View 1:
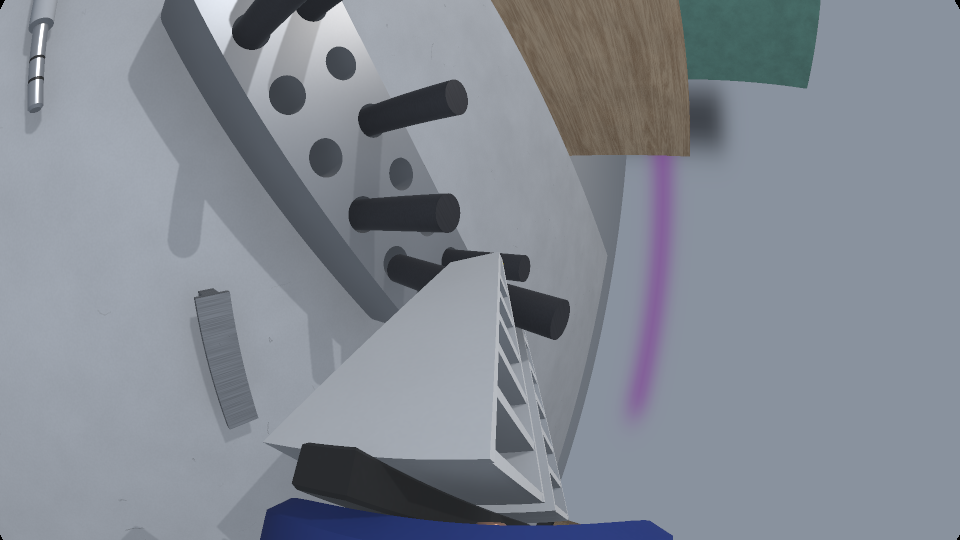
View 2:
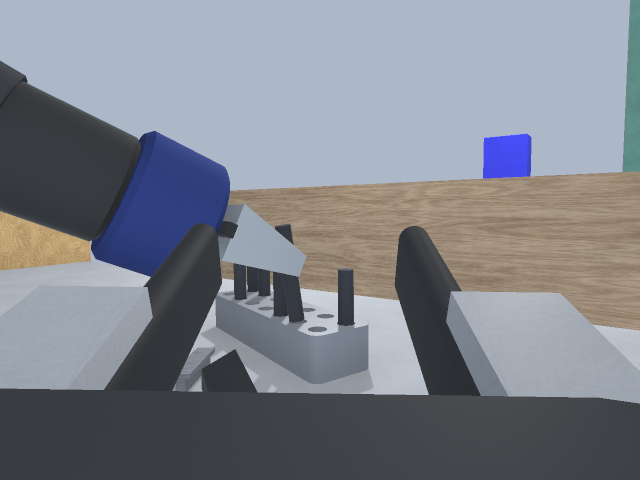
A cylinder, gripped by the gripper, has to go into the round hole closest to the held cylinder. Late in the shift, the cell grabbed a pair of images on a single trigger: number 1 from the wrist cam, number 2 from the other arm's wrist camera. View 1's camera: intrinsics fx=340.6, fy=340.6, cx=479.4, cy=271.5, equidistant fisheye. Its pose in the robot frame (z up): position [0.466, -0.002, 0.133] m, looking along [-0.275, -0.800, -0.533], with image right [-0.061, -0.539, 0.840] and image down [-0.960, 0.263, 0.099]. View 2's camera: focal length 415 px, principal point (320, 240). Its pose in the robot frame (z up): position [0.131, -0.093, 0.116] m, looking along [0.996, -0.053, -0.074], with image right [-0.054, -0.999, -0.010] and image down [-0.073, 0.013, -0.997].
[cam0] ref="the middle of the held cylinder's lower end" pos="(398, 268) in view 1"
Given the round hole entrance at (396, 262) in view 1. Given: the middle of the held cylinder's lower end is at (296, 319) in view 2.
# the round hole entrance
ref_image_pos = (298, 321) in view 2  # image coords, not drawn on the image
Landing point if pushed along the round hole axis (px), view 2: (296, 322)
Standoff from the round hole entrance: 2 mm

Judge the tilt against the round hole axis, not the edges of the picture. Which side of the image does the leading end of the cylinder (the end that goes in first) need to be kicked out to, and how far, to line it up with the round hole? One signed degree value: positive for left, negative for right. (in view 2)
7°

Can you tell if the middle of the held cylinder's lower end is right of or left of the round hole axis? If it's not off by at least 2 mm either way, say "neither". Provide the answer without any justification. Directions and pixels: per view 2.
neither

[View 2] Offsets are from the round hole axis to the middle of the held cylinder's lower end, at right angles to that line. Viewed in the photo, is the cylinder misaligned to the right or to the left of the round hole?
Left

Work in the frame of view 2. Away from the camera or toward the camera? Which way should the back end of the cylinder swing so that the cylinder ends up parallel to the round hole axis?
Away

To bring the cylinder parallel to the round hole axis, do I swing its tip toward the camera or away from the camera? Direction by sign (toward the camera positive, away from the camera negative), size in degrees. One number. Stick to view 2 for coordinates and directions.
4
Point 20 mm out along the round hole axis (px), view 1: (433, 267)
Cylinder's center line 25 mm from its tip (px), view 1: (442, 282)
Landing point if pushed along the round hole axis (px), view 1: (395, 267)
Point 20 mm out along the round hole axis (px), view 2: (297, 294)
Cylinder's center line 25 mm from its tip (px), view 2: (291, 286)

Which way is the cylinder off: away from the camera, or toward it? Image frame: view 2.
toward

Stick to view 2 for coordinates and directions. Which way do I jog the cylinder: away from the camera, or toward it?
away
